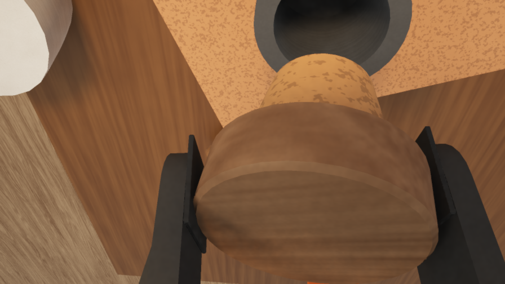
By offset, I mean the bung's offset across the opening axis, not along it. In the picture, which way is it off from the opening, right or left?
left
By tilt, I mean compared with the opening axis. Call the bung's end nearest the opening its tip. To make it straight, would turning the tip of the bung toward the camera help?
No
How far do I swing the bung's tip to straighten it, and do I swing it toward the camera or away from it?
4°, away from the camera
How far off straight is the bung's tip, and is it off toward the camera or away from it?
4°, toward the camera
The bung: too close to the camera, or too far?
Too far
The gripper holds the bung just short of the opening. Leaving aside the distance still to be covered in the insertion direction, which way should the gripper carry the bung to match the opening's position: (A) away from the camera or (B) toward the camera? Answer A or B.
B
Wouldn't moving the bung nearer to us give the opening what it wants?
Yes
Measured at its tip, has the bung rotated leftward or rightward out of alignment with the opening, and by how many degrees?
Rightward, 8°
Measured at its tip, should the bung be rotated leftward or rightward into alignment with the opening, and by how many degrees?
Leftward, 8°
